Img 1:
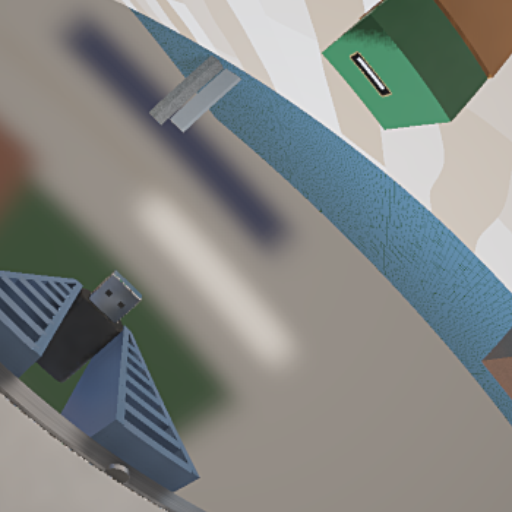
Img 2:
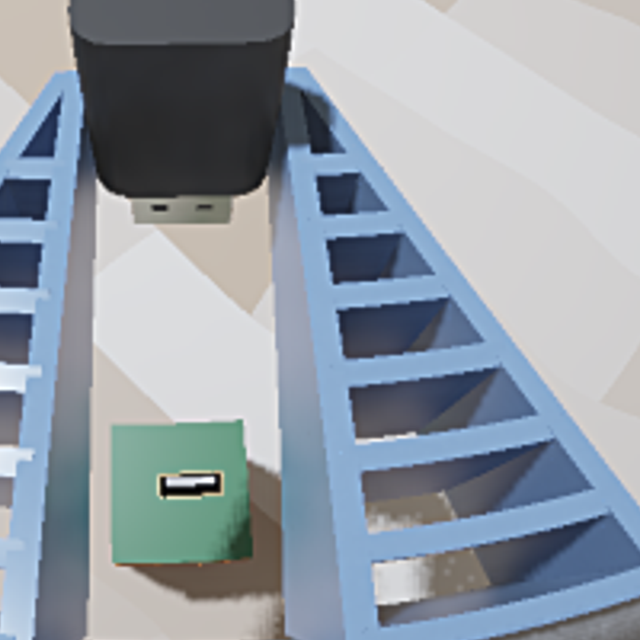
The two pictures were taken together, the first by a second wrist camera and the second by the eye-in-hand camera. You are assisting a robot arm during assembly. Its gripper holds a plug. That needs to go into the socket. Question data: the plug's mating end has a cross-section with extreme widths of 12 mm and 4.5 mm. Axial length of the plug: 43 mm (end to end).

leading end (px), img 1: [128, 284]
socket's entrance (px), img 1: [370, 74]
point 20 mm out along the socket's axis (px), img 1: [315, 126]
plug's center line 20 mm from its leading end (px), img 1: [86, 324]
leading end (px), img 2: [181, 208]
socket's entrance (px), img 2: [191, 484]
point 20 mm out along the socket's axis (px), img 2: [192, 474]
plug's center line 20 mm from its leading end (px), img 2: [182, 134]
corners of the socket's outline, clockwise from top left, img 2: [159, 475], [221, 472], [222, 494], [160, 496]
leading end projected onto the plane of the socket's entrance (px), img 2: [182, 369]
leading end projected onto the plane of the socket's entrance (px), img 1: [334, 94]
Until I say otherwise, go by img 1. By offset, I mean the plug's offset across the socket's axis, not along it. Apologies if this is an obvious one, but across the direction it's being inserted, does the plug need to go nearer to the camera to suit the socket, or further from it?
nearer
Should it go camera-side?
Yes.
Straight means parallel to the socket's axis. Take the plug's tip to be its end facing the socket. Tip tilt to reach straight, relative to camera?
2° toward the camera.
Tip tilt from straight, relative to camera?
2° away from the camera.
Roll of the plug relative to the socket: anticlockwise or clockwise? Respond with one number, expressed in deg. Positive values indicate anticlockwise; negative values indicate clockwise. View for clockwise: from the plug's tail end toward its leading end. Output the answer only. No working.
-2
